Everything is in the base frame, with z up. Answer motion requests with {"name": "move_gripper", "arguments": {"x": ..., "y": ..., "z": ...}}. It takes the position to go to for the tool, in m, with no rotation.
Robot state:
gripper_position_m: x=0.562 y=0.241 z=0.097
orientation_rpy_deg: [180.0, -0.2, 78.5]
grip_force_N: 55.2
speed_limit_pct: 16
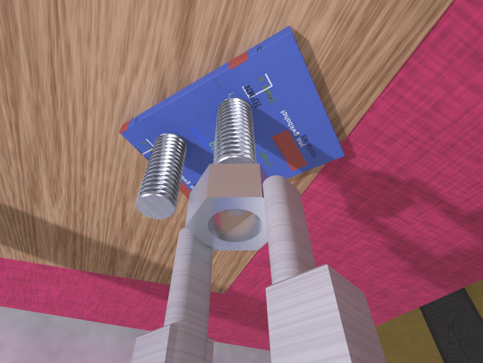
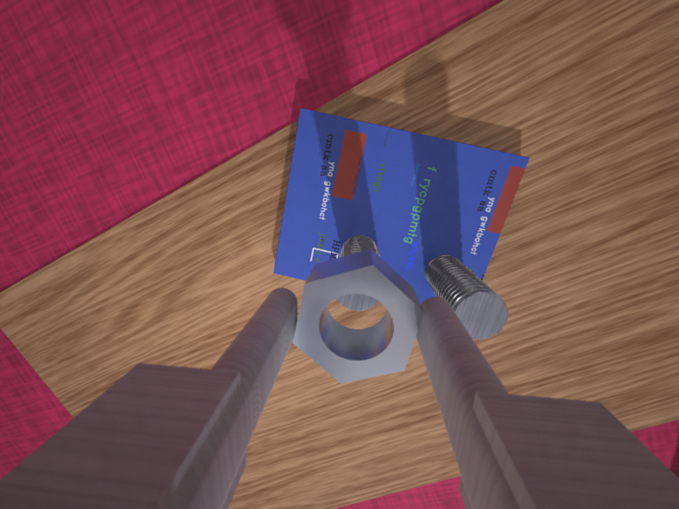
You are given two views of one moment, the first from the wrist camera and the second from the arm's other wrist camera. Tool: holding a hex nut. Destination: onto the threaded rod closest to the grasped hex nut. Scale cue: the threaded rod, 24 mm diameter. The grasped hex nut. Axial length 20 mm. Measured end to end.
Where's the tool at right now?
x=0.562 y=0.241 z=0.097
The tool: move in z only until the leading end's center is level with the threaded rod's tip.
{"name": "move_gripper", "arguments": {"x": 0.562, "y": 0.241, "z": 0.083}}
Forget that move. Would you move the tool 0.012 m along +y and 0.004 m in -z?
{"name": "move_gripper", "arguments": {"x": 0.562, "y": 0.253, "z": 0.093}}
